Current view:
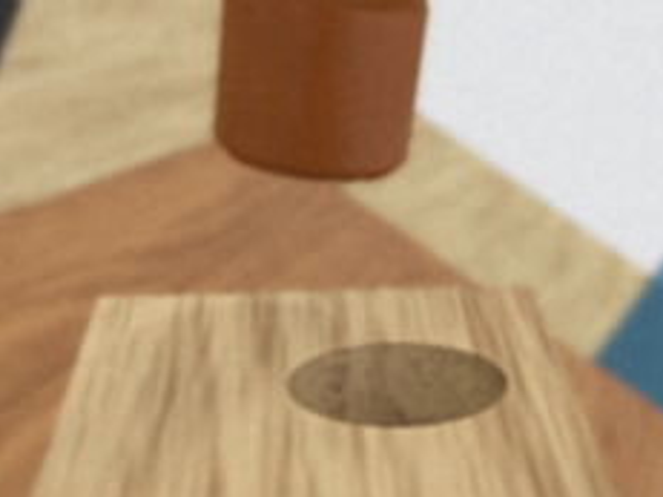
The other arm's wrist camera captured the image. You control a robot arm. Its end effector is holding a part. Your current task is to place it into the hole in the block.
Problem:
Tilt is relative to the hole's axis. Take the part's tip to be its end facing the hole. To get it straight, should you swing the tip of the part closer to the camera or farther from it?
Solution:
farther
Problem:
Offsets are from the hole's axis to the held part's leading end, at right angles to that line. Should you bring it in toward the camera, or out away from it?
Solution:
In toward the camera
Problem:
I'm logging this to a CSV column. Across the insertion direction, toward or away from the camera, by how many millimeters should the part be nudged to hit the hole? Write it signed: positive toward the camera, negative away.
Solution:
15.3
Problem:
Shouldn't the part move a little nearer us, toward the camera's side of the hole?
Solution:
Yes
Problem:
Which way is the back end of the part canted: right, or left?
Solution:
It's canted right.
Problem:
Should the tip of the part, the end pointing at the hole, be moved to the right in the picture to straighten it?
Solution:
Yes
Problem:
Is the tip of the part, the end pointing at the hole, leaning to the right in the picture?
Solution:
No
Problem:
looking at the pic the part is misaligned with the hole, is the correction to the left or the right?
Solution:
to the right
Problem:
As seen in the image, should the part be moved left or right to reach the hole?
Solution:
Right
